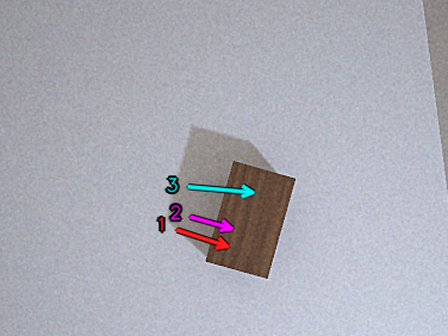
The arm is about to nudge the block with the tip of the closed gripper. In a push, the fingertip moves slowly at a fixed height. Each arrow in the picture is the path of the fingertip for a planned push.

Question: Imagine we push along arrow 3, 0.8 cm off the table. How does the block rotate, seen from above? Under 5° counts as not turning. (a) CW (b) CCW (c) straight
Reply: a
